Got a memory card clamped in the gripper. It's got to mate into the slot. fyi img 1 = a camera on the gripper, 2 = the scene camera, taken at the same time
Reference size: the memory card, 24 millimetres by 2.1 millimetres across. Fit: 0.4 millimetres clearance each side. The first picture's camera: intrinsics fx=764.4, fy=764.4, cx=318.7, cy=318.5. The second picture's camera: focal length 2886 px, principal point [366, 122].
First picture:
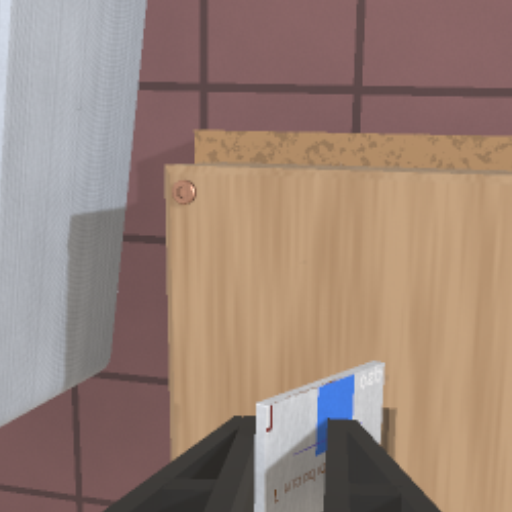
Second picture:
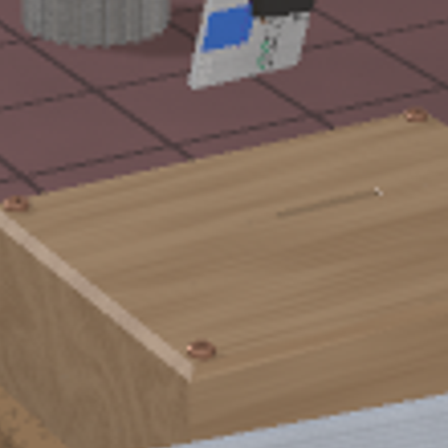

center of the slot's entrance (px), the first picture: [386, 463]

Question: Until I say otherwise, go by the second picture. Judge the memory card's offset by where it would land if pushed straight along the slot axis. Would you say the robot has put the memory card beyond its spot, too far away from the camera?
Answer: No

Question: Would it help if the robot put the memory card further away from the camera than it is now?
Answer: Yes
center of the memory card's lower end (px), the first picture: [376, 429]

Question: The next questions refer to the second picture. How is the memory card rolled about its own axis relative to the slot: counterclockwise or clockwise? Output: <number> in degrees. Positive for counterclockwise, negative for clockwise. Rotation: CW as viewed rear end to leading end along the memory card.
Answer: 0.0

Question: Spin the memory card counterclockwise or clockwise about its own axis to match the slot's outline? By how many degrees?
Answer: 0.0 degrees
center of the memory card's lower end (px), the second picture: [243, 74]

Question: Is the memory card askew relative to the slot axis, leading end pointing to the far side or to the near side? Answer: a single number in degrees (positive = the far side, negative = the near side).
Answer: 19.1

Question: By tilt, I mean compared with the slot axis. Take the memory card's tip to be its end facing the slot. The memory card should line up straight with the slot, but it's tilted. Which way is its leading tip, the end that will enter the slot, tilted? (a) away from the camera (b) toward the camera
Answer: a
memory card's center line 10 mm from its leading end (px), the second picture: [251, 36]
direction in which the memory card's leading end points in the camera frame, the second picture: [-0.20, 0.73, 0.65]

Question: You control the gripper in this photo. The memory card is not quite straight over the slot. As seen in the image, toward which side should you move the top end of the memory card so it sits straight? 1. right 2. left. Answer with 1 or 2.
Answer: 2
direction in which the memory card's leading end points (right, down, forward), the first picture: [0.56, -0.14, 0.82]
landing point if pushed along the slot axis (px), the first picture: [399, 377]
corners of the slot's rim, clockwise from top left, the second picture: [272, 212], [374, 188], [382, 193], [280, 217]
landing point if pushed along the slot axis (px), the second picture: [240, 219]
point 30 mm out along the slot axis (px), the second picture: [331, 67]
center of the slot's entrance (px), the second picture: [327, 203]
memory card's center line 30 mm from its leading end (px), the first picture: [268, 484]
